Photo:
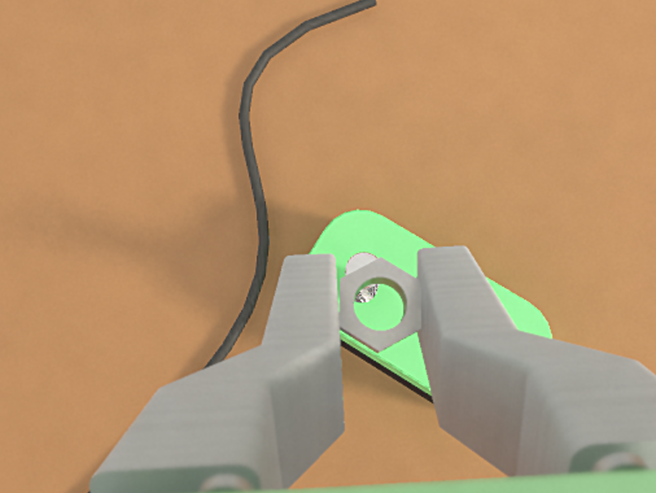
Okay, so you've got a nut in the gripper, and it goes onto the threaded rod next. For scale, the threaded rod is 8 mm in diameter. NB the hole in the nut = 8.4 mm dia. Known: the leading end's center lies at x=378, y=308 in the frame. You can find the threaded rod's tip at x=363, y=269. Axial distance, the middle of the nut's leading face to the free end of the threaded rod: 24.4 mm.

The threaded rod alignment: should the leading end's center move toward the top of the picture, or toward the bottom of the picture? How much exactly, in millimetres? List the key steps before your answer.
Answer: Leading end at x=378, y=308, threaded rod at x=363, y=269
Gap along the axis ≈ 24.4 mm
Pushed straight on, it lands at x=372, y=323
Its miss has a component of 53.4 px toward the bottom of the picture
Scale that way ≈ 4.83 px/mm
Offset = 53.4 / 4.83 = 11.1 mm
Final answer: 11.1 mm up
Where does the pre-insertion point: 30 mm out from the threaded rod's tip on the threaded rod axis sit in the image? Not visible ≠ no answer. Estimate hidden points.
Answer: x=369, y=236
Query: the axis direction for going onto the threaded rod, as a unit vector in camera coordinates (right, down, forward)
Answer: [0.02, 0.22, 0.98]
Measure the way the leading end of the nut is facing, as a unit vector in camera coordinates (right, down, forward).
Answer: [0.02, 0.22, 0.98]
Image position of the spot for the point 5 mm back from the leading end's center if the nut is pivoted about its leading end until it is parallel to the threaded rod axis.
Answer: x=379, y=304
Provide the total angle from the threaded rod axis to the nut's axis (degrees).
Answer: 0
